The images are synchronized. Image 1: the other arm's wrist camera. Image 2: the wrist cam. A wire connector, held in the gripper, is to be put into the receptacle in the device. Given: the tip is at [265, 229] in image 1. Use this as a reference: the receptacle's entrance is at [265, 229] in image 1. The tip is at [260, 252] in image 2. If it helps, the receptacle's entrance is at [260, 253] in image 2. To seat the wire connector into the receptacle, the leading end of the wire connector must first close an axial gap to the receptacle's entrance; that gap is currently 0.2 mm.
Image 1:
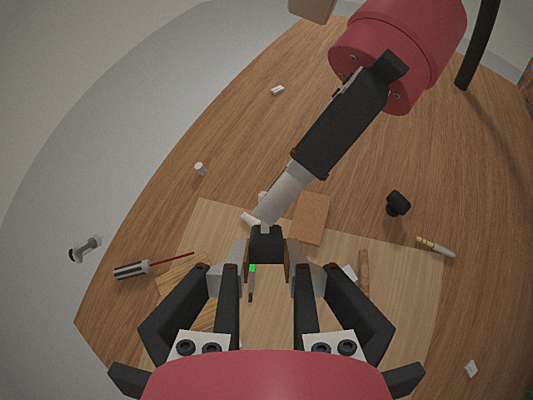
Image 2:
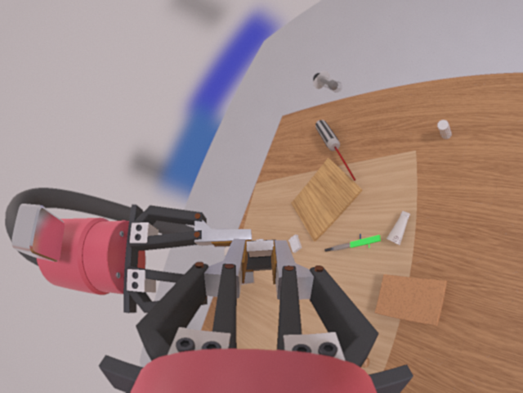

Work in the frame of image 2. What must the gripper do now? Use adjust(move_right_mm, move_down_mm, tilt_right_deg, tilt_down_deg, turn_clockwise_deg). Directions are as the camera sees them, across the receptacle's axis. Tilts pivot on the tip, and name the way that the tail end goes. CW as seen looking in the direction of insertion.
adjust(0.0, 0.2, 0, 0, 0)
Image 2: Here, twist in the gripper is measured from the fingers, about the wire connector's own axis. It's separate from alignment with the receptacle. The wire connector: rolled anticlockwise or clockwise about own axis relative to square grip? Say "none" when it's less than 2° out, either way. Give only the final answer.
Anticlockwise
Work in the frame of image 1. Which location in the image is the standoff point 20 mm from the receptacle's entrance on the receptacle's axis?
[265, 200]
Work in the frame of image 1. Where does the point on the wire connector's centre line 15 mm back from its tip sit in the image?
[265, 207]
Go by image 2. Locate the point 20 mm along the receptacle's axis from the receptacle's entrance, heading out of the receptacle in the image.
[260, 247]
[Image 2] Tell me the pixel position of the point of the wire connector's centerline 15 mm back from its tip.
[260, 248]
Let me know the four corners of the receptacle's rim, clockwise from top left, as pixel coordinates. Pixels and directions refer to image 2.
[248, 249], [270, 248], [271, 256], [249, 257]
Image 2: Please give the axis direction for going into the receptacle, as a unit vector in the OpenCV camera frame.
[-0.01, 0.42, 0.91]
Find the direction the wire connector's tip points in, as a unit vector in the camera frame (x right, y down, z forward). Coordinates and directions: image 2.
[-0.01, 0.42, 0.91]
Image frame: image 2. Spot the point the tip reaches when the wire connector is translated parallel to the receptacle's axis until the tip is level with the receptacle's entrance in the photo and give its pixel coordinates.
[260, 252]
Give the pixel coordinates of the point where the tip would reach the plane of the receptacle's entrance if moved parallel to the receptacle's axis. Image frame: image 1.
[265, 229]
